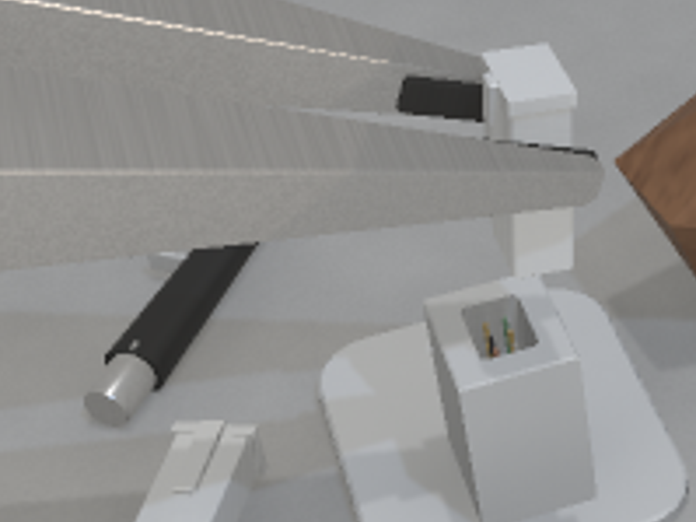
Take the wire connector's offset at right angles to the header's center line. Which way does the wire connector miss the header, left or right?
right
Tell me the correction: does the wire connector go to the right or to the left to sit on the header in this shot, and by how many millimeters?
To the left, 6 millimeters
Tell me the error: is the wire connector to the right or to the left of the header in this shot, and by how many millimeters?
To the right, 6 millimeters
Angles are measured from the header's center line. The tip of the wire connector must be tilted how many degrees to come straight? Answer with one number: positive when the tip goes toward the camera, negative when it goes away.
-4°
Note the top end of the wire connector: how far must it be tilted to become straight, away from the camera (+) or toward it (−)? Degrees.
-4°
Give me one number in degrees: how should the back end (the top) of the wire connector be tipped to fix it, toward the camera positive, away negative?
+4°
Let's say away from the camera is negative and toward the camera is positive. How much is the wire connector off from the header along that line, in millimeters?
+9 mm
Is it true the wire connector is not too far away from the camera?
Yes
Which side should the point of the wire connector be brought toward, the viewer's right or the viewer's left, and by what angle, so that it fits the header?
The viewer's right, 5°
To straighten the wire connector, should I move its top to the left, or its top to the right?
Top to the left
